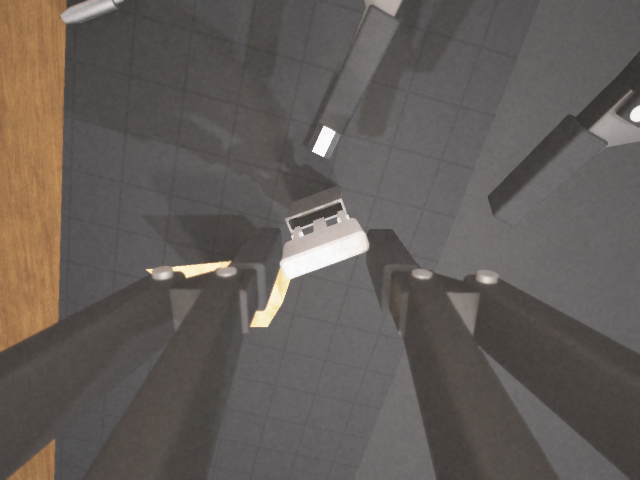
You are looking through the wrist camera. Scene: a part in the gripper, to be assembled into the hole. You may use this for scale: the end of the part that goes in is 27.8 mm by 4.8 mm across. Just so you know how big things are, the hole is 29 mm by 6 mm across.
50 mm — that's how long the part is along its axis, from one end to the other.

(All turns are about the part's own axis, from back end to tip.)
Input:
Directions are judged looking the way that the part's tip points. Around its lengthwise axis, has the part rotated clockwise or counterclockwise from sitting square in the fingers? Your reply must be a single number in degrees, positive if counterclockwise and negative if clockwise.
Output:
21
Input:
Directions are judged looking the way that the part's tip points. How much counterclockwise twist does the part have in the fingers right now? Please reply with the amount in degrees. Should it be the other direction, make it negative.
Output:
21
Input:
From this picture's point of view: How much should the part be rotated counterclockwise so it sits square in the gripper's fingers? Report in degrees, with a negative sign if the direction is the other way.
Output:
-21
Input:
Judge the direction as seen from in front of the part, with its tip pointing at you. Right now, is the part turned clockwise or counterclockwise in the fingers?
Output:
Clockwise
